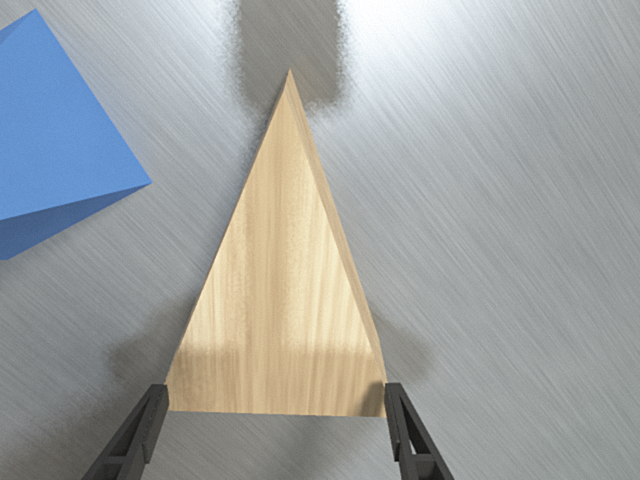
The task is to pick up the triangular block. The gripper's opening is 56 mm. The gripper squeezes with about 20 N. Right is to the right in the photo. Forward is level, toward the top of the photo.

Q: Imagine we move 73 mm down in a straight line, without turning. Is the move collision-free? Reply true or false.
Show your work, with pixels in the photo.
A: Path of the gripper's tip: [276, 393] to [287, 268]
Height above the table: 48 mm to -25 mm
After 9 mm, a finger hits the triangular block at [173, 382].
Answer: false
